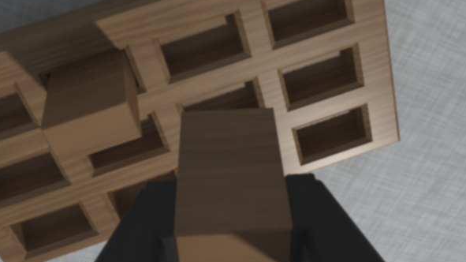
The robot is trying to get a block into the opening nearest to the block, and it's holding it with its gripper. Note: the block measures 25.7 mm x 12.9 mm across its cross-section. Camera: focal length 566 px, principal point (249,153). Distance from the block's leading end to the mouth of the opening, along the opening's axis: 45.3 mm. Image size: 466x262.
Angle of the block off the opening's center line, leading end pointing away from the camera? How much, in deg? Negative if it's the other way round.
-4
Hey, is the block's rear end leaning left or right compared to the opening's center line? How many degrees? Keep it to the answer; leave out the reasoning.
left, 10 deg
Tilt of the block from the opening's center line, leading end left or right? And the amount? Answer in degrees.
right, 10 deg
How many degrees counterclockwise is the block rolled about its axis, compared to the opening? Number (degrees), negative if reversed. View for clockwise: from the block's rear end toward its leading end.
-12
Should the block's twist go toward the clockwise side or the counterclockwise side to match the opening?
counterclockwise
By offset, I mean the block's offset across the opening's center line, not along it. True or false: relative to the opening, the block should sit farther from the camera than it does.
False
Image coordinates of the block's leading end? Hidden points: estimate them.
(228,127)
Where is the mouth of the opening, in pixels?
(202,47)
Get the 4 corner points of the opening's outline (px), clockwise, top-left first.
(156,40), (234,14), (245,54), (171,78)
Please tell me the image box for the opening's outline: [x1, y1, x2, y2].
[156, 14, 245, 78]
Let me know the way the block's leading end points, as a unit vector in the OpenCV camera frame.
[-0.06, -0.62, 0.78]
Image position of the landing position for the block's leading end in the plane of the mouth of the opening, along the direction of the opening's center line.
(204,65)
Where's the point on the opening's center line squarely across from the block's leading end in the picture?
(225,106)
